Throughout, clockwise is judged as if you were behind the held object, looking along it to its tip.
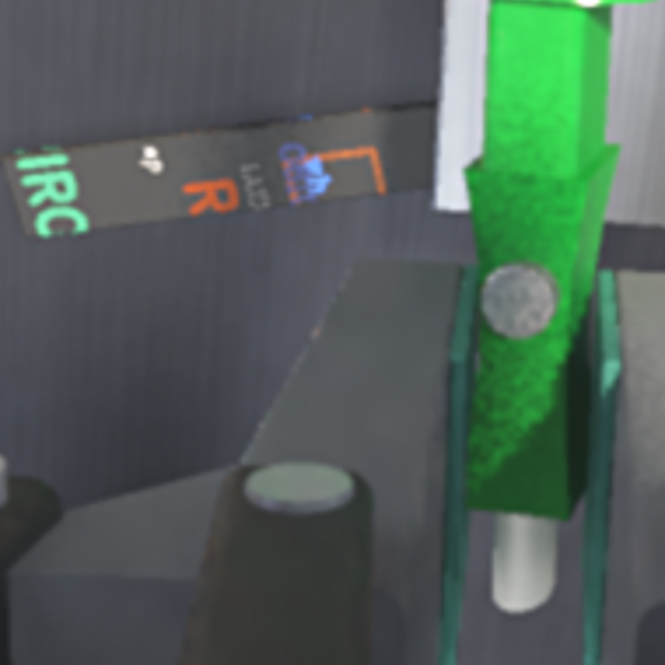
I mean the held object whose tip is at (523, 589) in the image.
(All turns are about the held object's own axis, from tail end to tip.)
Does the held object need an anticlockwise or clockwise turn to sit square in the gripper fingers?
anticlockwise
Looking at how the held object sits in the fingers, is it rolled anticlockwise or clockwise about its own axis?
clockwise
